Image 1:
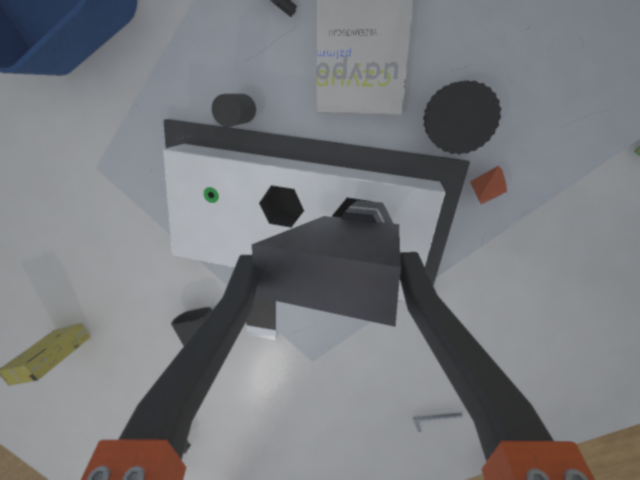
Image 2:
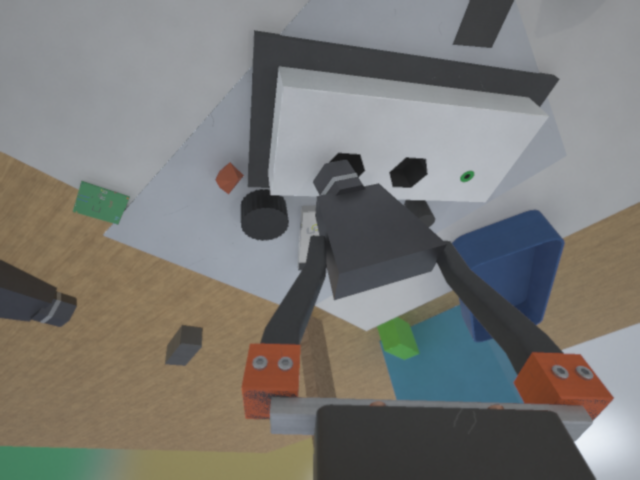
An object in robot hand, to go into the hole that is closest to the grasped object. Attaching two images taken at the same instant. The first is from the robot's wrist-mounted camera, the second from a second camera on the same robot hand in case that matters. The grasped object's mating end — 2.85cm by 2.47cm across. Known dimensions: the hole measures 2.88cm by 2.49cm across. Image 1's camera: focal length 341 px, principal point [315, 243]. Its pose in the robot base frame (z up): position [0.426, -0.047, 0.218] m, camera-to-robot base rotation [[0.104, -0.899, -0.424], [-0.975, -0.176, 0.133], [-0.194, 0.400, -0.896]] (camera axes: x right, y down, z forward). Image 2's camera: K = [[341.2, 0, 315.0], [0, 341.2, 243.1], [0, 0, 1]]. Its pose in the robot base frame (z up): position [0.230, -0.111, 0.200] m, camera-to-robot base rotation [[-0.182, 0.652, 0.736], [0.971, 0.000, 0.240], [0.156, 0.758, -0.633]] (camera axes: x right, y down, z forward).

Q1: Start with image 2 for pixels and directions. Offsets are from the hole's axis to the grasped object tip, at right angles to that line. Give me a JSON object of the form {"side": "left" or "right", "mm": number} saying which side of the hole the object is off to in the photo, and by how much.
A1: {"side": "left", "mm": 8.0}
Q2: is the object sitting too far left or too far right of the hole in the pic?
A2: too far left
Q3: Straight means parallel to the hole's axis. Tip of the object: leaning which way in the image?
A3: Left
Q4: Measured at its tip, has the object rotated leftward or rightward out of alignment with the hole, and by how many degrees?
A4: Leftward, 10°
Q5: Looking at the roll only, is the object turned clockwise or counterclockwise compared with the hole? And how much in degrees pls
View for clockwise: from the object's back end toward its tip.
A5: 8 degrees counterclockwise
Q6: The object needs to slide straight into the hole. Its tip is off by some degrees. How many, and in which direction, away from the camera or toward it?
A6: 5 degrees, toward the camera.
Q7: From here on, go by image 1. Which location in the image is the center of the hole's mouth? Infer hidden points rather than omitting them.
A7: [355, 219]
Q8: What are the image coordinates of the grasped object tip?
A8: [369, 221]
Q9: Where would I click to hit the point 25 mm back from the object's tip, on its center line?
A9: [357, 237]
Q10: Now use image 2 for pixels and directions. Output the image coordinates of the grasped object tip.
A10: [333, 176]
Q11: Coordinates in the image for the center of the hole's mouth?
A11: [344, 169]
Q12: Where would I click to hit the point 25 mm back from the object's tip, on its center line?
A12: [349, 203]
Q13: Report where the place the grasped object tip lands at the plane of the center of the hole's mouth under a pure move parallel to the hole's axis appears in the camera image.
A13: [331, 171]
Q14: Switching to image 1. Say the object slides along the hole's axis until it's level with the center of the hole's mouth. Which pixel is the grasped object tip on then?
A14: [370, 218]
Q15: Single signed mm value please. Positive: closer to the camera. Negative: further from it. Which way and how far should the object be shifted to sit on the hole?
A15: -2.1
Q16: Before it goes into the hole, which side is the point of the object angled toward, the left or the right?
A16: It's angled toward the right.
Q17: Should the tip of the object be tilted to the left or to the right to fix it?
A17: The tip should be tilted to the left.
